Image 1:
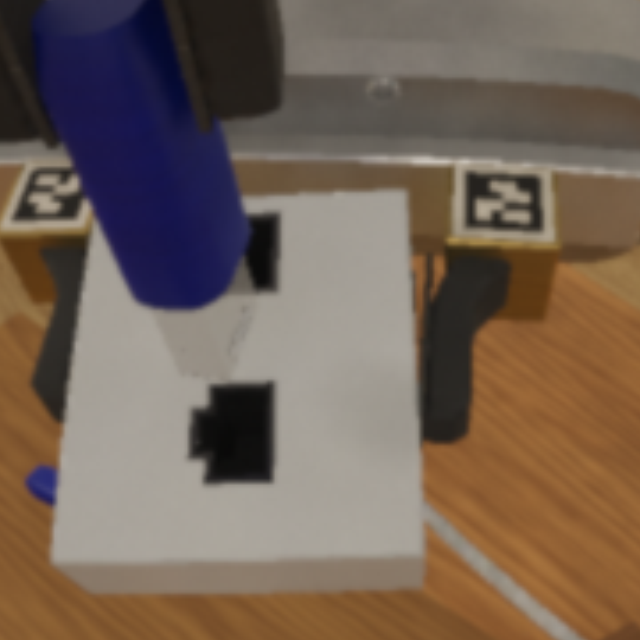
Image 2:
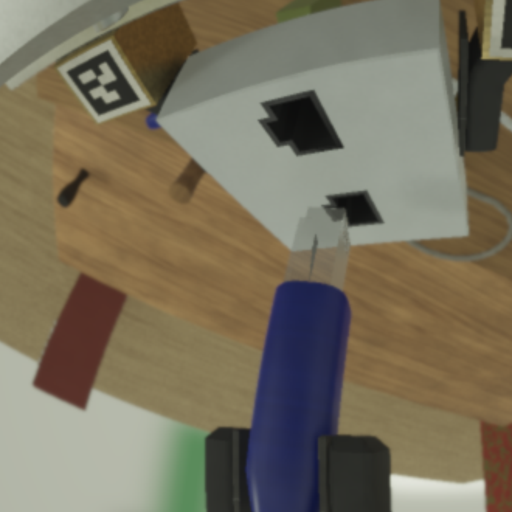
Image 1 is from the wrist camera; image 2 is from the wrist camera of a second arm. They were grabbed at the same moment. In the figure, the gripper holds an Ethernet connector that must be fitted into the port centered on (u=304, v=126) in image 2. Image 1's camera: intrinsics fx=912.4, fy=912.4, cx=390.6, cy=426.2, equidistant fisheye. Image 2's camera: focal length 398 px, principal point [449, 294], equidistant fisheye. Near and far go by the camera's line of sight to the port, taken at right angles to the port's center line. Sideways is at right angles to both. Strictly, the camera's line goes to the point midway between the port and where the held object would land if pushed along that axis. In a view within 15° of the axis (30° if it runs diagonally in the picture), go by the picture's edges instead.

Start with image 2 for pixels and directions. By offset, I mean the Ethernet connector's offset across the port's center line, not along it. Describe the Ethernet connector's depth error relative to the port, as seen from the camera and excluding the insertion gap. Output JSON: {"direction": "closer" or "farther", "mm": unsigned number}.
{"direction": "farther", "mm": 17.1}
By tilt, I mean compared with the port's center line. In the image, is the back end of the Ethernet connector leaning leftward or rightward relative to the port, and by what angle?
Leftward, 6°
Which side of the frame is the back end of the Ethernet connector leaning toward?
Left
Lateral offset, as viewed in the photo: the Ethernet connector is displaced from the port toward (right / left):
Right
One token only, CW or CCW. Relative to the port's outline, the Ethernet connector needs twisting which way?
CCW
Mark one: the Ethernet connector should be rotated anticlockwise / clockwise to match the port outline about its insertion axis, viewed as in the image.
anticlockwise
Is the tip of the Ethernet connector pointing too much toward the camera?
No
